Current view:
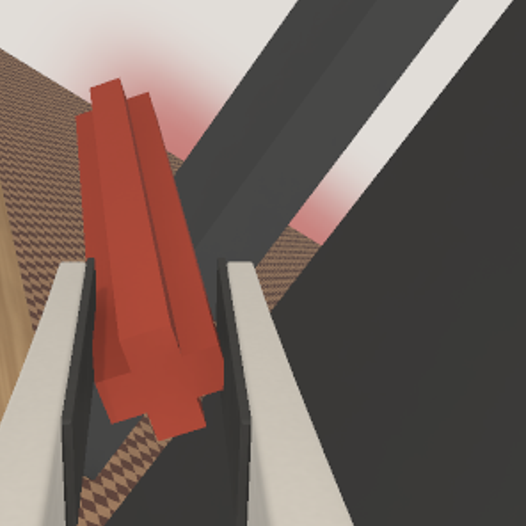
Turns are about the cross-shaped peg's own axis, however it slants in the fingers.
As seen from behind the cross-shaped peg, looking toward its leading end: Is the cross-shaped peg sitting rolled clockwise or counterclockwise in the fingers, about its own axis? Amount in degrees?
17° counterclockwise
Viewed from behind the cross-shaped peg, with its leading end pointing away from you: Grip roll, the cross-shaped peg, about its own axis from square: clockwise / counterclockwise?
counterclockwise
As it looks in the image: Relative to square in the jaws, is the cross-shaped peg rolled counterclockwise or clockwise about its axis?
counterclockwise
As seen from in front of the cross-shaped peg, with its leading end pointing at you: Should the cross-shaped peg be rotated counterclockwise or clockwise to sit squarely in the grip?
counterclockwise
